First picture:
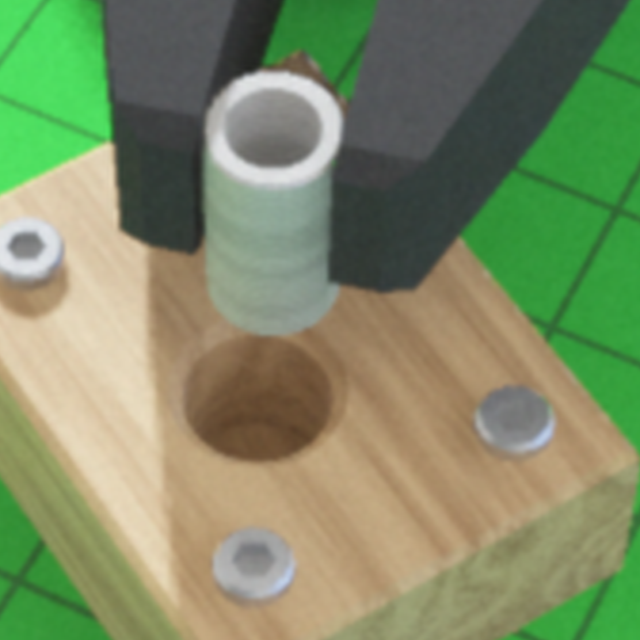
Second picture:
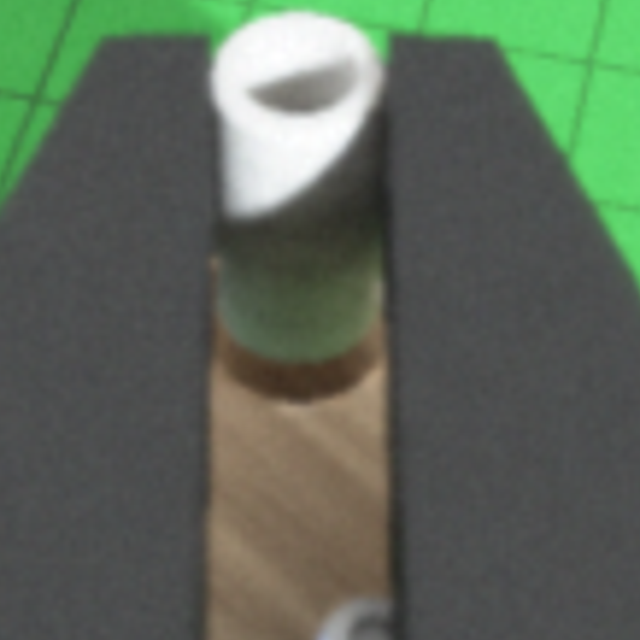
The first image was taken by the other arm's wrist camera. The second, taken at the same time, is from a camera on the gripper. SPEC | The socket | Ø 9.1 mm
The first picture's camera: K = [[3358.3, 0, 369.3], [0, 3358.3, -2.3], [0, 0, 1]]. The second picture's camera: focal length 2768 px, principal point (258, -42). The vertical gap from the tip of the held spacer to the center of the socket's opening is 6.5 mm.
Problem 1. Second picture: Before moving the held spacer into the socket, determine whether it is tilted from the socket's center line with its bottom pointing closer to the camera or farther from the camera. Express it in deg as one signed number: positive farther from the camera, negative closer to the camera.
-3

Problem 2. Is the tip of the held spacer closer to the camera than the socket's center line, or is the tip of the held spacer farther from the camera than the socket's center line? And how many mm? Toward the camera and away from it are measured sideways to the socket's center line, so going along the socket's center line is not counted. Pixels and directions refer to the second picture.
closer, 4 mm

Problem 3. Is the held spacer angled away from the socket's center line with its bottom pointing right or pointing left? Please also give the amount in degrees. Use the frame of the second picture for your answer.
0°
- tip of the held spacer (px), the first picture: (273, 278)
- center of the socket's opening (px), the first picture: (257, 389)
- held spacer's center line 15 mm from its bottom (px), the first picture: (273, 133)
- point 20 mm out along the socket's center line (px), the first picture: (261, 188)
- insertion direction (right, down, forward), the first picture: [-0.03, 0.64, 0.76]
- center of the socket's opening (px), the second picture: (298, 320)
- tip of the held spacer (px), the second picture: (298, 298)
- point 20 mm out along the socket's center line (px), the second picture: (298, 56)
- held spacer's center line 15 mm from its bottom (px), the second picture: (298, 79)
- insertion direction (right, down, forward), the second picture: [0.01, 0.70, 0.72]
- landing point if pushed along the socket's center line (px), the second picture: (298, 378)
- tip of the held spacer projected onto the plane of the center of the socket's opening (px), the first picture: (272, 341)

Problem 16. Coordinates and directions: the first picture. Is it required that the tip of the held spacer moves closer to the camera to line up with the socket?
yes
